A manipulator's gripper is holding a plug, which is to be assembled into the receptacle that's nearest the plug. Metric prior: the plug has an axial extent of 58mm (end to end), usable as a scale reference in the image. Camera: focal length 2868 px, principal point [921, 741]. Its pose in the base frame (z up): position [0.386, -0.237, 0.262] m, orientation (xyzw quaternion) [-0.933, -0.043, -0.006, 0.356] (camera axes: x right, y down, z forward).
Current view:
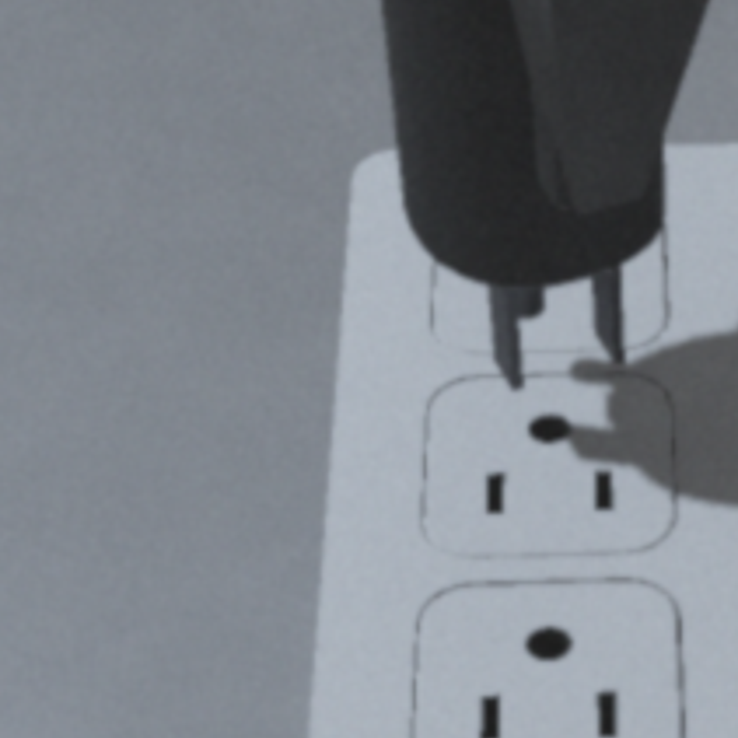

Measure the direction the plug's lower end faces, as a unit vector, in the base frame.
[0.00, -0.04, -1.00]
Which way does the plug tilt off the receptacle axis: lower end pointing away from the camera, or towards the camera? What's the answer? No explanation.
towards
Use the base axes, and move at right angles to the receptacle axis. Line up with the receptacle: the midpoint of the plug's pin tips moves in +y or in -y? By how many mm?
-y, 12.2 mm
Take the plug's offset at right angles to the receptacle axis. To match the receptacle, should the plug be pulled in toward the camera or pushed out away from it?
Pulled in
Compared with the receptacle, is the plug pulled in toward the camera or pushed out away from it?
Pushed out
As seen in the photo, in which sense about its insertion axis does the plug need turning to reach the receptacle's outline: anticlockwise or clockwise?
clockwise
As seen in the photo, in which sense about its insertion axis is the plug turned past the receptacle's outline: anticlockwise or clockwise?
anticlockwise
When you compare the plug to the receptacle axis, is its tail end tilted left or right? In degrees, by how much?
0°
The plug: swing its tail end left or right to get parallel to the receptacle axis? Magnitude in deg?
0°
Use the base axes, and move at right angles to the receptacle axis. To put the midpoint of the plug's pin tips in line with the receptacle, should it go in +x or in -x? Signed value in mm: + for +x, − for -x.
2.2
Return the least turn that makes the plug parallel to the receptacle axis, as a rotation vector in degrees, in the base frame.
[2, 0, 0]
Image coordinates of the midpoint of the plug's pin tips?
[544, 338]
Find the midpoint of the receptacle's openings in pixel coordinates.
[549, 462]
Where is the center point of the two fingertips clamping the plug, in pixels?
[531, 92]
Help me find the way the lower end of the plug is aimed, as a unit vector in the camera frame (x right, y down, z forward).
[-0.04, 0.69, 0.72]
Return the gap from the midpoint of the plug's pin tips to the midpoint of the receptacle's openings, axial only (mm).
8.5 mm
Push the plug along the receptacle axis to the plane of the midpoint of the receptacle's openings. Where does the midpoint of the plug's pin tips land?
[548, 392]
